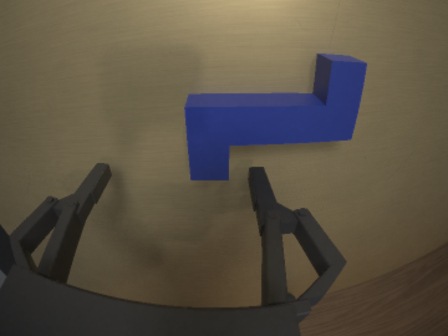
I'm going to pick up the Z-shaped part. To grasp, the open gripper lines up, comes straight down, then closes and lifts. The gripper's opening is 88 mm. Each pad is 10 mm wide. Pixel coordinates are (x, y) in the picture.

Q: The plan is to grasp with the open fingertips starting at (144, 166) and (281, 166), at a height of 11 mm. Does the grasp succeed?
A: Yes.
